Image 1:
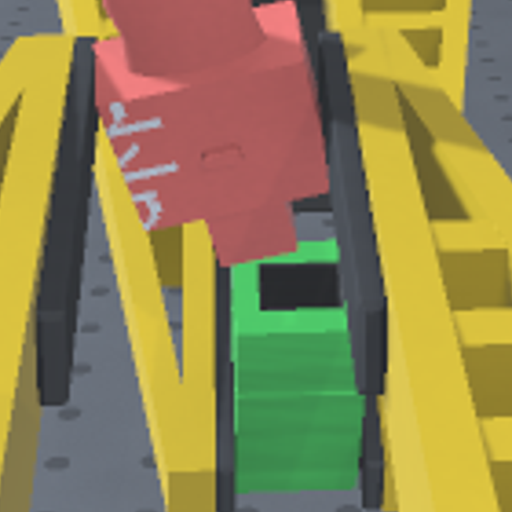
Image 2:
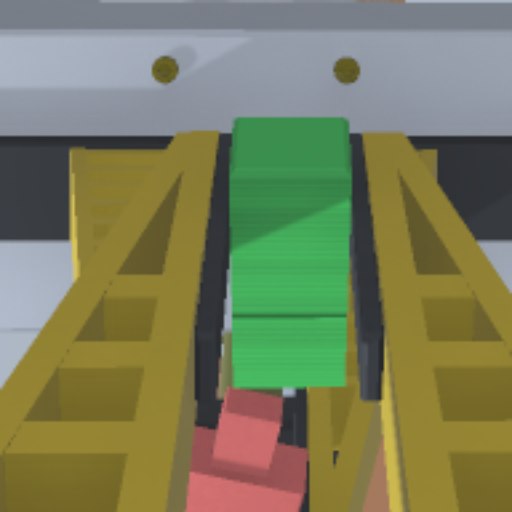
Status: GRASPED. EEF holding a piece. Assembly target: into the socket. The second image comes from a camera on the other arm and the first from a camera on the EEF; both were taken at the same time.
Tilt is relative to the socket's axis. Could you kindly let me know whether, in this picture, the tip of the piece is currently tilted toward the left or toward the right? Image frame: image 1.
The tip is tilted toward the right.

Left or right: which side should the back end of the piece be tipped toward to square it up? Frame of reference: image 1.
Right

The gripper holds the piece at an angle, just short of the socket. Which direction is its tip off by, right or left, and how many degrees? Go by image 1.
Right, 12 degrees

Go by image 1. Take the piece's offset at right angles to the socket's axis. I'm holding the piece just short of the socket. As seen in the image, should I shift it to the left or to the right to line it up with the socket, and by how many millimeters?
To the right, 3.2 mm

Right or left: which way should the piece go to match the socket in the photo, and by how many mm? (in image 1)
Right, 3.2 mm

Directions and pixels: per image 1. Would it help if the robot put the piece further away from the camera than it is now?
Yes

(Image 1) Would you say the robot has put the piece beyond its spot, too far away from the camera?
No

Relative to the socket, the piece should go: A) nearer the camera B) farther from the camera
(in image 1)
B
